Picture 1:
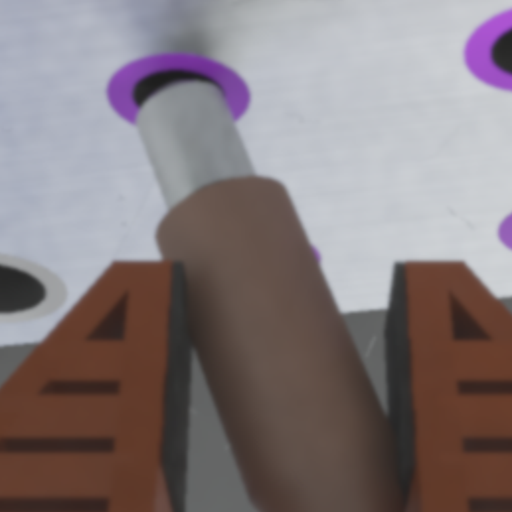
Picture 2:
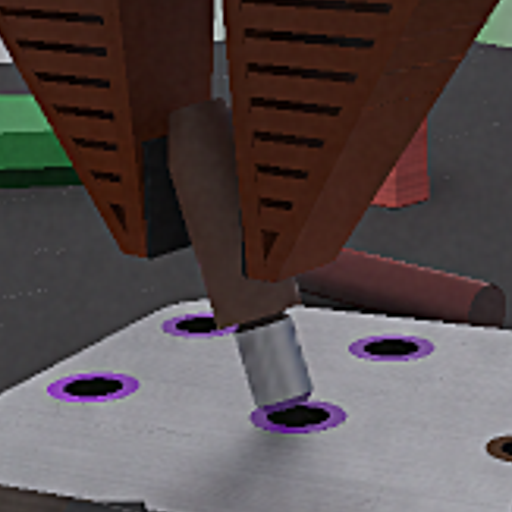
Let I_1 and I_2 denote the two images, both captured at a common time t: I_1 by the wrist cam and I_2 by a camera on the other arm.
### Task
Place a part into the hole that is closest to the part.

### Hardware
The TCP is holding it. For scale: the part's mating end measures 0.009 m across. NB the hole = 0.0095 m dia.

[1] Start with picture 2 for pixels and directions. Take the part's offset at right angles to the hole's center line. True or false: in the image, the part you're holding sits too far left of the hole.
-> True
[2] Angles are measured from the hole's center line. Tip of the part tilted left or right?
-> Right
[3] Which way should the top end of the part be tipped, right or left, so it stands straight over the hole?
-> It should be tipped right.
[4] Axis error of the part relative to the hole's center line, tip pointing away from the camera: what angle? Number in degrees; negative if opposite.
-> -14
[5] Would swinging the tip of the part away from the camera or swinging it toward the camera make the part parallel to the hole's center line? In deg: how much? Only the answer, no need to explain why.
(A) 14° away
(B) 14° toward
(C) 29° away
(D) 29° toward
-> A
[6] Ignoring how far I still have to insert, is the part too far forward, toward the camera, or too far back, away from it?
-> It's too far forward.
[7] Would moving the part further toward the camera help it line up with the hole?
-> No
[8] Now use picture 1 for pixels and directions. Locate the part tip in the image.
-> (176, 100)
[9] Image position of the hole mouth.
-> (178, 96)
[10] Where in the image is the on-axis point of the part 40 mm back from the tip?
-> (325, 475)
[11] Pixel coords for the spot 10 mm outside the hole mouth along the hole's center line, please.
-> (173, 180)
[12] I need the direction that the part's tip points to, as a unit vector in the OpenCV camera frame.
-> [-0.35, -0.78, 0.52]
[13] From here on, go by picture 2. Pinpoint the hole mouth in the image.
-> (298, 416)
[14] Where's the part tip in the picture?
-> (287, 406)
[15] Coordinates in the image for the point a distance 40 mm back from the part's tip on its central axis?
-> (209, 149)
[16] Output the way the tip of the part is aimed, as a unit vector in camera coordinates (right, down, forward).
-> [0.29, 0.96, -0.01]
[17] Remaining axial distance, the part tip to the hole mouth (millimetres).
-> 2.3 mm
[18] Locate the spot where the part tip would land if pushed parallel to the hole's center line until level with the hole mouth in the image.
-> (287, 421)
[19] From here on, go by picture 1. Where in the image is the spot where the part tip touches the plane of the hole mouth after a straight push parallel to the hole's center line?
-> (177, 82)
